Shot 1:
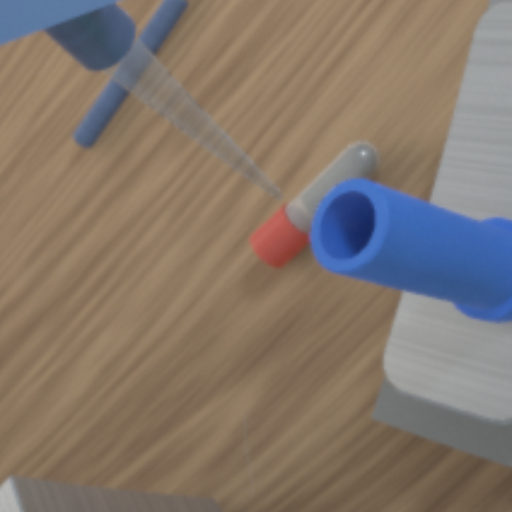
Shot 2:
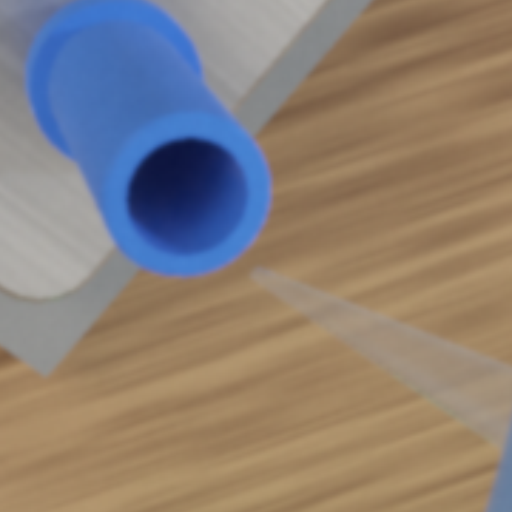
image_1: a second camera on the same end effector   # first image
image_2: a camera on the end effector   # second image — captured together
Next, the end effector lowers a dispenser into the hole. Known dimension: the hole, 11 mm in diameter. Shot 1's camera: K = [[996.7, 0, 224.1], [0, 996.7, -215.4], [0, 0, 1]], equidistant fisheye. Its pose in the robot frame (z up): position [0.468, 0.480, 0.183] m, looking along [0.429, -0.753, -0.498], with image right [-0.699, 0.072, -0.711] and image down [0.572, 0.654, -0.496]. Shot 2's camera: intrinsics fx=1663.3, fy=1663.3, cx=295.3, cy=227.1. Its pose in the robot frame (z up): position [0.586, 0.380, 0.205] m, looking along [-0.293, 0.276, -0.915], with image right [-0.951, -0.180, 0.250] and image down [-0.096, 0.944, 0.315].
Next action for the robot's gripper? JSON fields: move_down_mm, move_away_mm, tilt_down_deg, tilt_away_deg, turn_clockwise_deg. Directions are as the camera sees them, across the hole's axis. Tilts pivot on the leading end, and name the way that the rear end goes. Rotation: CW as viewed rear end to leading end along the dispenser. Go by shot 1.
{"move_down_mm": 0.8, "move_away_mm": 2.3, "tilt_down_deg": 13, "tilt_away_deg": 9, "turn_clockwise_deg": 0}
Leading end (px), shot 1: (280, 196)
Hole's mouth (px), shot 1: (347, 225)
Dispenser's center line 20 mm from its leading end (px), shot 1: (203, 129)
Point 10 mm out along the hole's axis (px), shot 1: (303, 210)
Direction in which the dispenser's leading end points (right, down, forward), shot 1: [0.51, 0.69, 0.51]
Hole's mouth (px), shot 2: (187, 197)
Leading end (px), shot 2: (257, 274)
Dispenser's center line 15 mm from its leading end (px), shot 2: (358, 327)
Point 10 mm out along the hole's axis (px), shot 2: (210, 233)
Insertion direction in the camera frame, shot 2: [-0.25, -0.32, 0.92]
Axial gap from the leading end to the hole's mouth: 17 mm
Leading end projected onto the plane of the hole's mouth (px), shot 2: (212, 206)
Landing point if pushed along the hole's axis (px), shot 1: (359, 223)

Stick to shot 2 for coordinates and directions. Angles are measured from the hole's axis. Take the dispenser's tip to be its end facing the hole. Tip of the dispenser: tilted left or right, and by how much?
Left by 15.7°

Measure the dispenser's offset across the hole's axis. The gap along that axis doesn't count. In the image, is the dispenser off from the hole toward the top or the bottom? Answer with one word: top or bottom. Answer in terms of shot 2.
bottom

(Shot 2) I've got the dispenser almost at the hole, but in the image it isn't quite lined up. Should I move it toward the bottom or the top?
top
